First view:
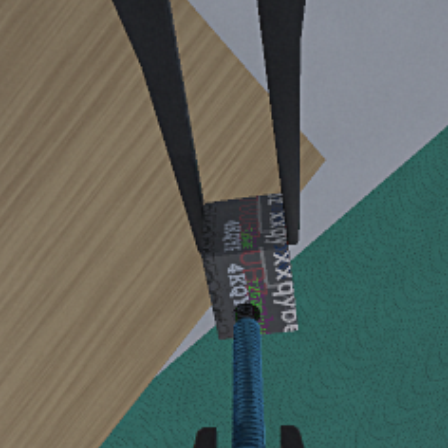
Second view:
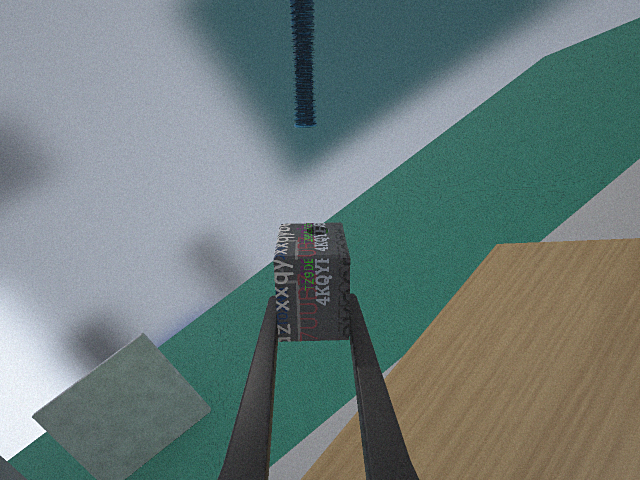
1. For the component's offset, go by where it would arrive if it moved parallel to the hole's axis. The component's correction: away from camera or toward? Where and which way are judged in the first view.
Away from the camera.
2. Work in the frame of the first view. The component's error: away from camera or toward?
Toward the camera.
